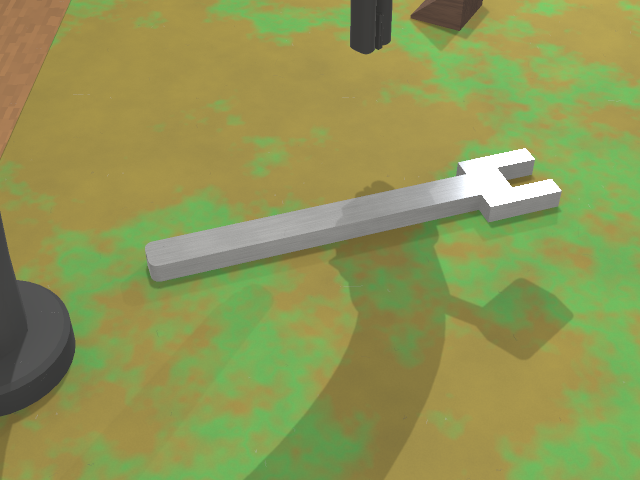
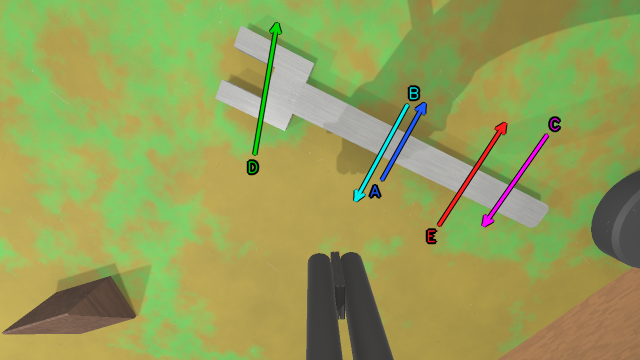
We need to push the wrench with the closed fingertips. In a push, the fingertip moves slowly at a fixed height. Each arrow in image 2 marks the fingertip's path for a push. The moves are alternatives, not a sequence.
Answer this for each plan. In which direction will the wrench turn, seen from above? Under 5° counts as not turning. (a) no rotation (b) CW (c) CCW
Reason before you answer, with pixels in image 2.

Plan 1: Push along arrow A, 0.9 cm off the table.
Center of mass: [384, 140]
Path: [382, 179] to [424, 104]
Looking along the push, its line passes 1.3 cm right of the center of mass.
Pushing on the right turns it counterclockwise.
Answer: c

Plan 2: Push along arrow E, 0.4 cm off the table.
Center of mass: [384, 140]
Path: [439, 224] to [504, 124]
Looking along the push, its line passes 8.1 cm right of the center of mass.
Pushing on the right turns it counterclockwise.
Answer: c
